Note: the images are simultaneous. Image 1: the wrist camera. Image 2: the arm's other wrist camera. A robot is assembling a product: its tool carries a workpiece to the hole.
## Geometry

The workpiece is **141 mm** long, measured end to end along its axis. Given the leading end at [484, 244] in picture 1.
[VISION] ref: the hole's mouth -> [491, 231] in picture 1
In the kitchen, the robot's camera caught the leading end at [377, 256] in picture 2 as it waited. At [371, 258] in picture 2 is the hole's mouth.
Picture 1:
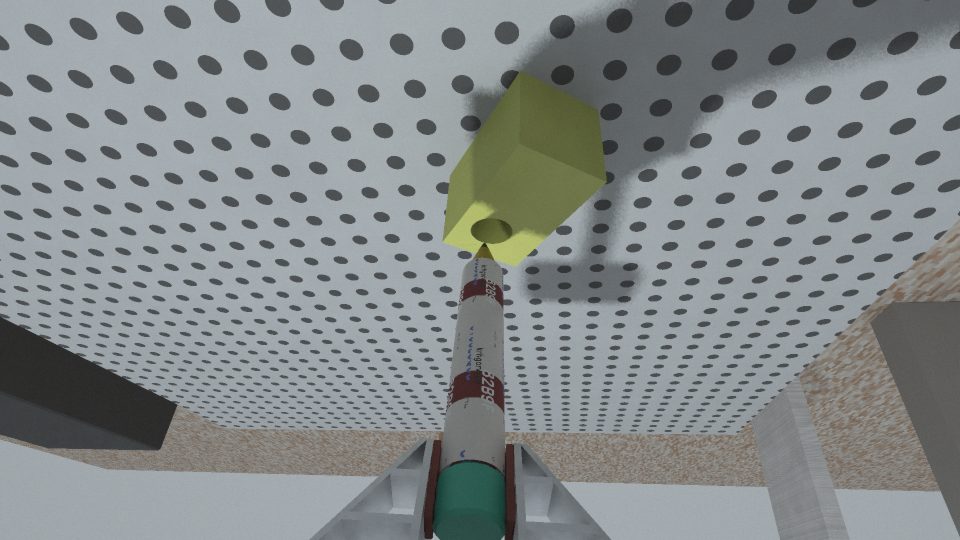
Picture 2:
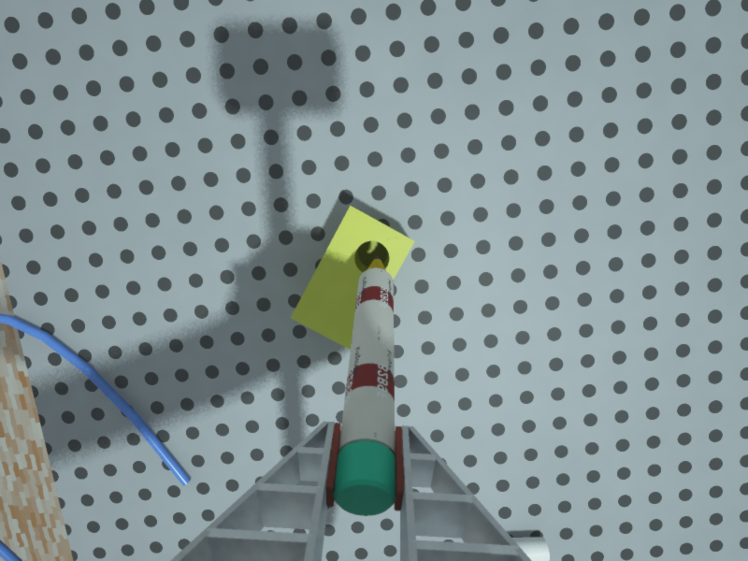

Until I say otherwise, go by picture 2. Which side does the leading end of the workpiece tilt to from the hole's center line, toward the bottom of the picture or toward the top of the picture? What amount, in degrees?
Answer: Up, 24°
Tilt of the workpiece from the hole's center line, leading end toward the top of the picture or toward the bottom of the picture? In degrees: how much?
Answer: Up, 24°
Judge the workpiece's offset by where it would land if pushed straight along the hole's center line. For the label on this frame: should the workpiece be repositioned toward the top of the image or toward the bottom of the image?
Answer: Bottom
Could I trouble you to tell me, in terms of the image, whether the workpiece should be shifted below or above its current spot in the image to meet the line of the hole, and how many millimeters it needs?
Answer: Below, 1.4 mm
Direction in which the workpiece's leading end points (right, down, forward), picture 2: [0.03, -0.54, 0.84]
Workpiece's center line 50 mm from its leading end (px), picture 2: [374, 309]
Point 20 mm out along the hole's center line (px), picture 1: [489, 265]
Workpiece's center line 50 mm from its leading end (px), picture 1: [481, 307]
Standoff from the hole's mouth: 6.9 mm
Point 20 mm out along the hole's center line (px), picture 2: [371, 261]
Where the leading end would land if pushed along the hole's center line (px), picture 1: [485, 233]
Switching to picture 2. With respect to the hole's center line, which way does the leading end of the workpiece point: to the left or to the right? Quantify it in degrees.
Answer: Right, 1°
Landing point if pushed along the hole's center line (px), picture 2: [377, 255]
